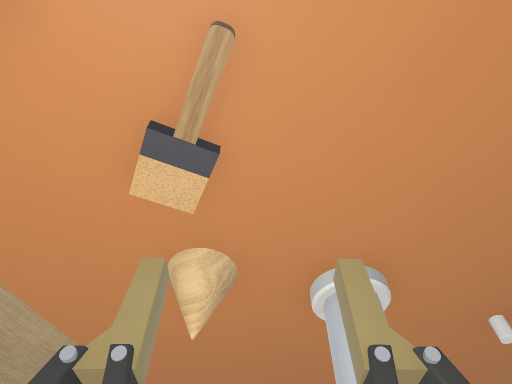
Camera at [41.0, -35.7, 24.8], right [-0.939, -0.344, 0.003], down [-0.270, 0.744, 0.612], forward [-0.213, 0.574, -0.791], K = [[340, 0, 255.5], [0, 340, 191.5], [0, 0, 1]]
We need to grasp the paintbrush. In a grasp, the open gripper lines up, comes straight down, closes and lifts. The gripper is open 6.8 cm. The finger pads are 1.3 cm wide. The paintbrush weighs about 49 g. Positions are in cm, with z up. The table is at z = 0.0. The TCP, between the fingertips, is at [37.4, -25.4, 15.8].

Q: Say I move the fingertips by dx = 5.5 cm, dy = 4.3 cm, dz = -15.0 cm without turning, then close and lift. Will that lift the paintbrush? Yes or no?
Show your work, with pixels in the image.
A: Open fingertips: [126, 137] and [212, 138]
Their height above the table: 0.8 cm
Way in: clear.
The fingers overlap it by 0.5 cm from their tips.
Width at the pads: 4.6 cm
Once gripped, the pads press on it about 25° from head-on.
Weight: about 49 g
Center of mass: [182, 145], 0.9 cm horizontally from the middle of where it's gripped
The pads can hold that.
Answer: Yes

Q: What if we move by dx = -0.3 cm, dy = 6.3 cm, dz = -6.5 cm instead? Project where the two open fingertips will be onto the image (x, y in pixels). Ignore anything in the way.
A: [172, 250] and [275, 251]

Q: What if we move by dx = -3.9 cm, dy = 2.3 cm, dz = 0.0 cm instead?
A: [241, 317] and [385, 317]

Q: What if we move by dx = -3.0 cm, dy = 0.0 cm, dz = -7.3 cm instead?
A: [242, 182] and [357, 183]
